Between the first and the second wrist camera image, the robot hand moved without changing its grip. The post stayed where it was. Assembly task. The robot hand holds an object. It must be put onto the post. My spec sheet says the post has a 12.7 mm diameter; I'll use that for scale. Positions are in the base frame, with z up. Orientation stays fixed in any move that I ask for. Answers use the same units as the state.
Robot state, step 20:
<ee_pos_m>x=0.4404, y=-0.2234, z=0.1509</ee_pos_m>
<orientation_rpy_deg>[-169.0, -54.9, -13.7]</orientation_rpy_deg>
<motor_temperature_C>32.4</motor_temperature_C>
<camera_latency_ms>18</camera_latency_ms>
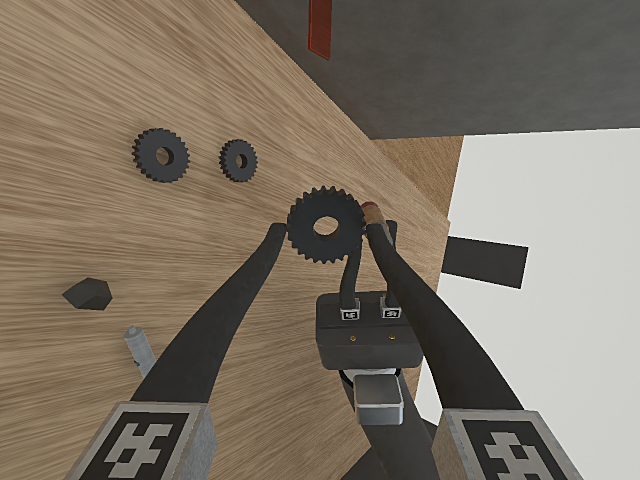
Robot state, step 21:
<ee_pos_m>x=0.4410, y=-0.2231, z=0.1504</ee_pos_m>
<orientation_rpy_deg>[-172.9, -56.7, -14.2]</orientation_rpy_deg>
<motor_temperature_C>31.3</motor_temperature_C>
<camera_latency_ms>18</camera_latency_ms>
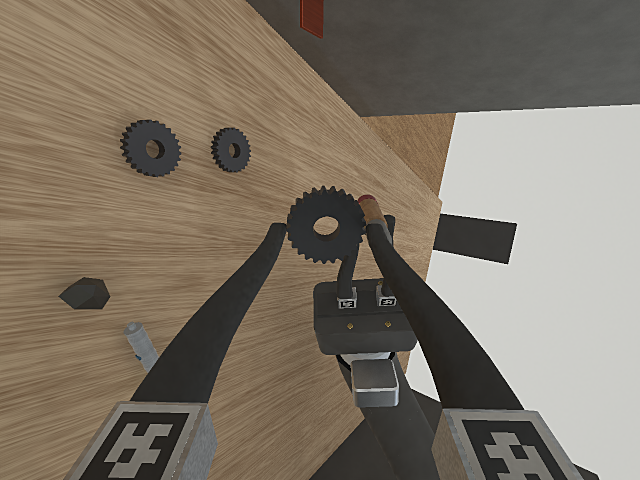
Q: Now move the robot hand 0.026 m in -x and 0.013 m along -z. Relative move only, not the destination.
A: x=-0.0260, y=0.0000, z=-0.0130
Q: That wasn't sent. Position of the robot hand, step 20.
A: x=0.4404, y=-0.2234, z=0.1509
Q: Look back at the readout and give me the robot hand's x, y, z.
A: x=0.4410, y=-0.2231, z=0.1504
